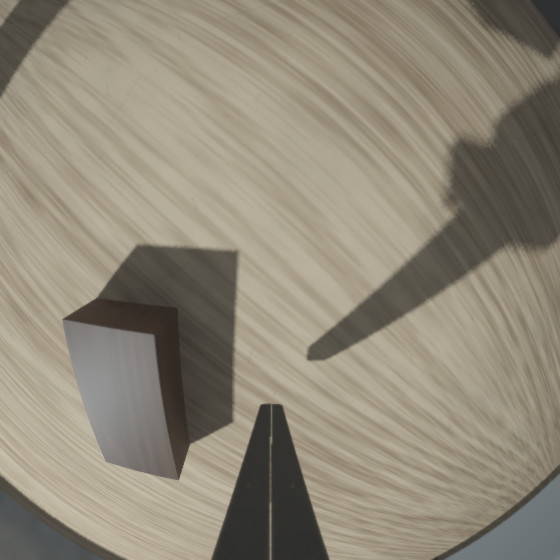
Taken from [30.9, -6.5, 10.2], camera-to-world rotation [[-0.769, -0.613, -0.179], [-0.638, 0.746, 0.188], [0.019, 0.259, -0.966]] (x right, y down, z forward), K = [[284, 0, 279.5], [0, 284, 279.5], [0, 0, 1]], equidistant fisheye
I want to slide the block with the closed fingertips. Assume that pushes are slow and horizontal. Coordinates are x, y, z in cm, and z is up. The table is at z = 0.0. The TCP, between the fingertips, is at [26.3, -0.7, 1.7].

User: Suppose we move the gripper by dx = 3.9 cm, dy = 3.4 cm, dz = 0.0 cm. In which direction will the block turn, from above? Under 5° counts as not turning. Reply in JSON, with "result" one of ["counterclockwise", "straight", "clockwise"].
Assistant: {"result": "straight"}

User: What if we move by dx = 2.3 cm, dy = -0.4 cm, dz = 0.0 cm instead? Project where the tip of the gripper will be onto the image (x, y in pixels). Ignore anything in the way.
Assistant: [228, 369]

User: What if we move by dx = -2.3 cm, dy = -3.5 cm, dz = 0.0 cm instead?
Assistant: [376, 377]
